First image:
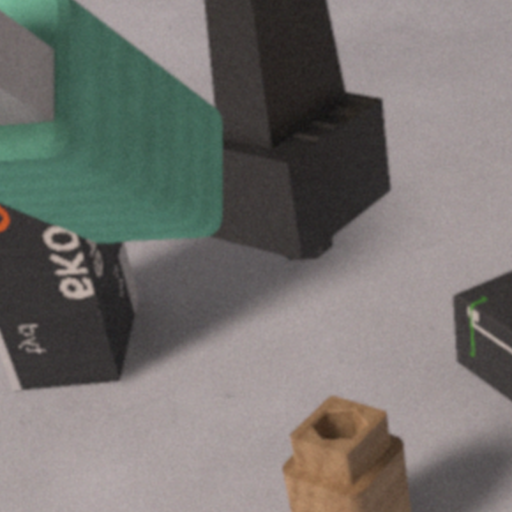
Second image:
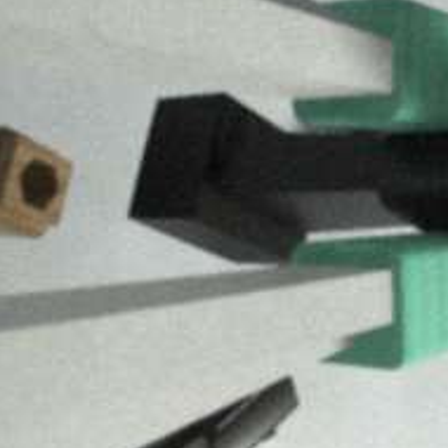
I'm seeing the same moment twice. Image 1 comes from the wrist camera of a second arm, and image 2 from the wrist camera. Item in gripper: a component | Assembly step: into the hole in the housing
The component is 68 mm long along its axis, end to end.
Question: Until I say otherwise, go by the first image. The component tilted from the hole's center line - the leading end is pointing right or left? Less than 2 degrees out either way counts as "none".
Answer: none
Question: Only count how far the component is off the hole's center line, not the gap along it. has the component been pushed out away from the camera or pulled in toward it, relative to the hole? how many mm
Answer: pulled in toward the camera, 1.7 mm
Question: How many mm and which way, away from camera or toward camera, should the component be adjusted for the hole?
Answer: 1.7 mm away from the camera.
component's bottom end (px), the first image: (304, 248)
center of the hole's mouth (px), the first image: (338, 423)
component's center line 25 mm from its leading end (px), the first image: (274, 51)
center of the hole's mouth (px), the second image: (38, 183)
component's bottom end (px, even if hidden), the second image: (170, 185)
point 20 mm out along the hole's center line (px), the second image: (115, 182)
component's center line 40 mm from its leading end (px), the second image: (422, 183)
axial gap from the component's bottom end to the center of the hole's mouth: 29.8 mm
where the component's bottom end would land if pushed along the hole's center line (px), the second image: (48, 185)
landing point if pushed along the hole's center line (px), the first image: (333, 431)
